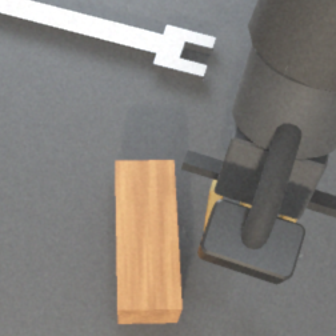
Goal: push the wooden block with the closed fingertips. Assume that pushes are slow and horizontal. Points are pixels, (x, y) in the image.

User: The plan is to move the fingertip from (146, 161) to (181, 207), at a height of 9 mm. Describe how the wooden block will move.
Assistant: It slides, and turns clockwise by about 25° (seen from above).
